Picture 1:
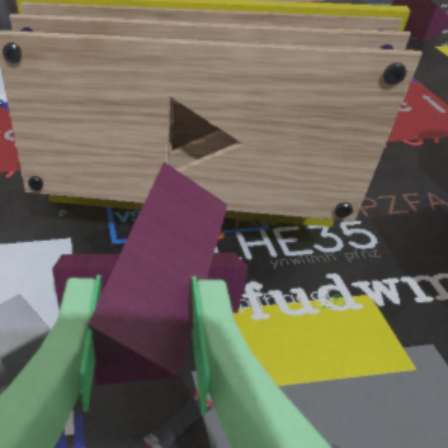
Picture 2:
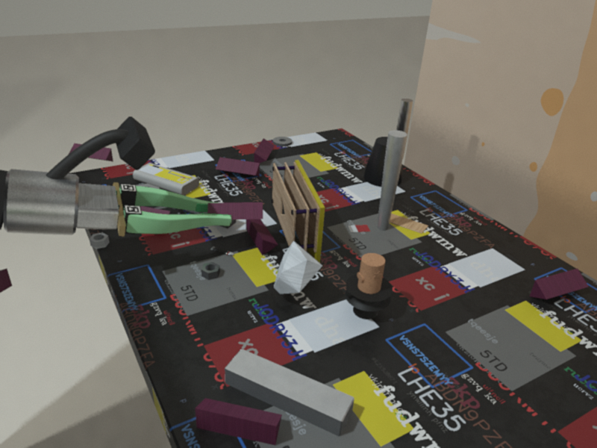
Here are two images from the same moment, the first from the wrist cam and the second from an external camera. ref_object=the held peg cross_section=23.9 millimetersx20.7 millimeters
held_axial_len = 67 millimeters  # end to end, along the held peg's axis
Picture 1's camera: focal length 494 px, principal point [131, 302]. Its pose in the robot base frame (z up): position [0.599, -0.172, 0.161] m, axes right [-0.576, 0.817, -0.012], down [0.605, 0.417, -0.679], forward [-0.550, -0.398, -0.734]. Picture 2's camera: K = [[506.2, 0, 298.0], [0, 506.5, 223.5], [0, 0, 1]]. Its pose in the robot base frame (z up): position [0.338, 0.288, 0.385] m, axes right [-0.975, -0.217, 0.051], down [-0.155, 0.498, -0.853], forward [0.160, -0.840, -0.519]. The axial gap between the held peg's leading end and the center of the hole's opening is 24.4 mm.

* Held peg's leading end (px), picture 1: [184, 197]
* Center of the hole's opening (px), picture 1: [192, 140]
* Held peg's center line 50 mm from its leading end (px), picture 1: [140, 310]
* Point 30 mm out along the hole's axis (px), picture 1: [184, 191]
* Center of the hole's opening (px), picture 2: [282, 207]
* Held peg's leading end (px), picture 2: [262, 213]
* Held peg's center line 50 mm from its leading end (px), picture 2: [221, 213]
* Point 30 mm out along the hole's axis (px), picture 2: [258, 209]
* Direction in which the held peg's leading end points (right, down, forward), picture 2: [0.99, -0.01, 0.11]
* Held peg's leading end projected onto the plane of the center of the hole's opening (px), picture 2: [282, 212]
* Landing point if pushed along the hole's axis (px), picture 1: [190, 157]
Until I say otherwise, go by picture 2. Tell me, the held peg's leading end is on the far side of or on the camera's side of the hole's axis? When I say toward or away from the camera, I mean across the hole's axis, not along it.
Far side
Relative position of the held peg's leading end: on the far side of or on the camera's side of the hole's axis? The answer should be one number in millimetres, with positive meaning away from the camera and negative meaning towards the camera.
+3
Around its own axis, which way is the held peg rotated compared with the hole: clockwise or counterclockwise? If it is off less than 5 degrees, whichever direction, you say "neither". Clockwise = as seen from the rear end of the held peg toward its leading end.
neither
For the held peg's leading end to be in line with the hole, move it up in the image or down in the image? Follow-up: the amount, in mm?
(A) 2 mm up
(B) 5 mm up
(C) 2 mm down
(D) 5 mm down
B
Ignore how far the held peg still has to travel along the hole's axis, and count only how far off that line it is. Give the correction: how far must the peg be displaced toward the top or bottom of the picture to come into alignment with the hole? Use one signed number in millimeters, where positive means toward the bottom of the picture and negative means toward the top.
-5 mm
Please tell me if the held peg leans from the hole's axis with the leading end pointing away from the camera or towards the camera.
Towards
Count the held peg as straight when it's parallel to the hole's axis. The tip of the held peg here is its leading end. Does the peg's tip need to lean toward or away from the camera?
It needs to lean away from the camera.
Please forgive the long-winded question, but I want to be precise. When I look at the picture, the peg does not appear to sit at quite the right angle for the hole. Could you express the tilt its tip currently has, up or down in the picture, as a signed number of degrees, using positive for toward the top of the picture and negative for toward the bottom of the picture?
-3°
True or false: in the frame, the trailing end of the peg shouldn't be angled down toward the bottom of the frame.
False
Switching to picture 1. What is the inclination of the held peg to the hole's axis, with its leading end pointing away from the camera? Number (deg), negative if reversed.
-1
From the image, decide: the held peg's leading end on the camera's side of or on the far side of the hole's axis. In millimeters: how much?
Far side, 6 mm
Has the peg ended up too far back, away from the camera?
Yes
